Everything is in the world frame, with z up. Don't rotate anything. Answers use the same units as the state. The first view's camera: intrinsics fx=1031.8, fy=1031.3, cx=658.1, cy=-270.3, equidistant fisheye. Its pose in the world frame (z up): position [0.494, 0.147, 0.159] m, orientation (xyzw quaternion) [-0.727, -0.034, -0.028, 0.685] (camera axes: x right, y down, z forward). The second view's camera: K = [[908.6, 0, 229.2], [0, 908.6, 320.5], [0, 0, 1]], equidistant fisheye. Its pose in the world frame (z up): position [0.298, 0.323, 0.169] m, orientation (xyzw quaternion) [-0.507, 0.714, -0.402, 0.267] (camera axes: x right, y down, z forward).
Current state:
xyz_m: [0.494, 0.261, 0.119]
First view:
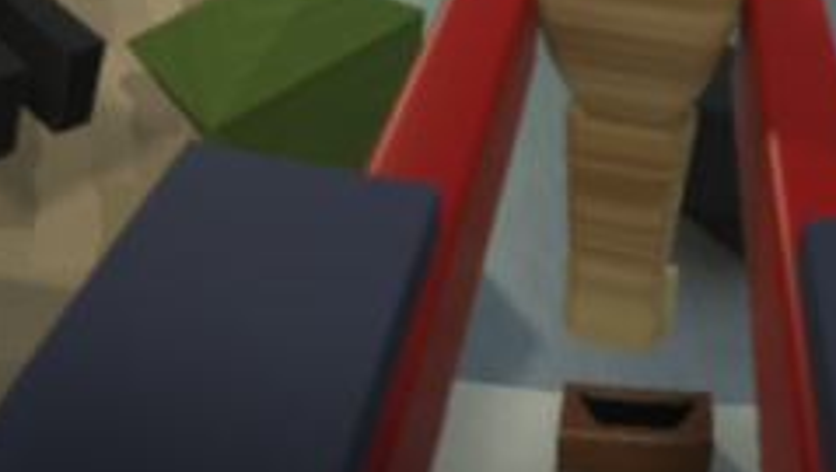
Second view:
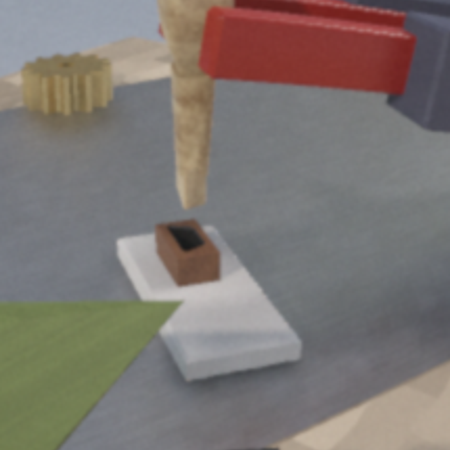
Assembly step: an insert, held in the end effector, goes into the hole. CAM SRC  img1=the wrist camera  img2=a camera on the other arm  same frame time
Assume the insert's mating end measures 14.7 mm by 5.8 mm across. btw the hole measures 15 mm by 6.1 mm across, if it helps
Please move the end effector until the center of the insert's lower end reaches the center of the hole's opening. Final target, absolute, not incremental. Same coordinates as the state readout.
[0.498, 0.261, 0.106]
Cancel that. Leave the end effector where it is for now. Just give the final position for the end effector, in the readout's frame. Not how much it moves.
[0.494, 0.261, 0.119]
